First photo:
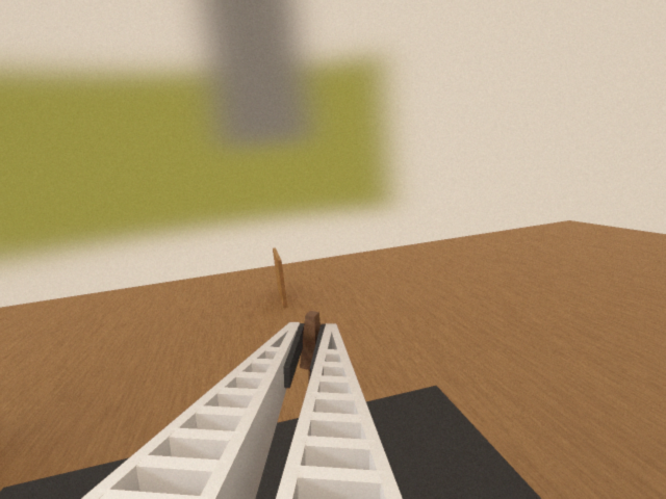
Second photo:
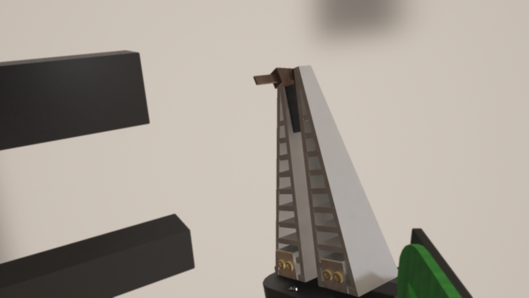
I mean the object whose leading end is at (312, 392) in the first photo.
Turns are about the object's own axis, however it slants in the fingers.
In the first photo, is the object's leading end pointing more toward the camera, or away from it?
Away
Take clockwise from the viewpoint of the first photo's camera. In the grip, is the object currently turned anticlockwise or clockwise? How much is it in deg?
Clockwise, 16.6°
